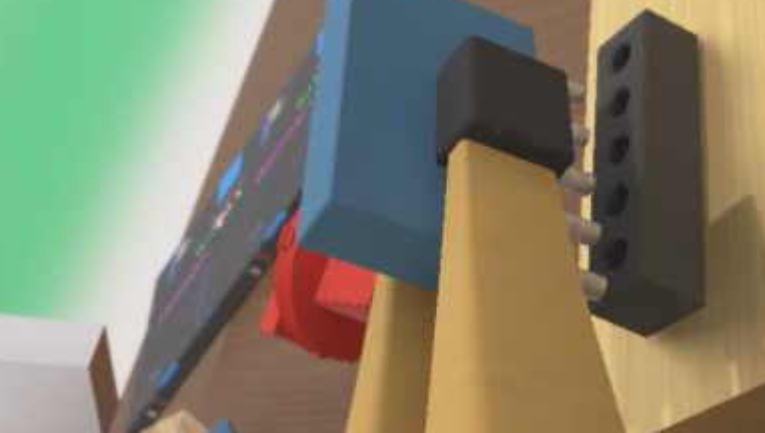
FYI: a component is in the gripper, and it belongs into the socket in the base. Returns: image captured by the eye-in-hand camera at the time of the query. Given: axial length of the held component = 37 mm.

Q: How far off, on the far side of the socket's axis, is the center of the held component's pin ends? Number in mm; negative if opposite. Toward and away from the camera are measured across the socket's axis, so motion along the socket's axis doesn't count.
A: -3.9

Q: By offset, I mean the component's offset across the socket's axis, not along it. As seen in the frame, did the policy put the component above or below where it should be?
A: Below

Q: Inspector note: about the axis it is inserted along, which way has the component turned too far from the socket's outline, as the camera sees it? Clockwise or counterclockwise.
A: counterclockwise
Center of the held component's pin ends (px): (588,185)
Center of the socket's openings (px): (616,149)
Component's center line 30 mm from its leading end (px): (379,107)
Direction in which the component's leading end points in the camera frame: [0.89, 0.36, 0.29]
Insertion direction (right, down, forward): [0.85, 0.42, 0.31]
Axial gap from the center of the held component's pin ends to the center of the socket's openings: 3.6 mm
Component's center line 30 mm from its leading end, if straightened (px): (388,91)
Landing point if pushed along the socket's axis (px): (611,196)
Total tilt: 4°
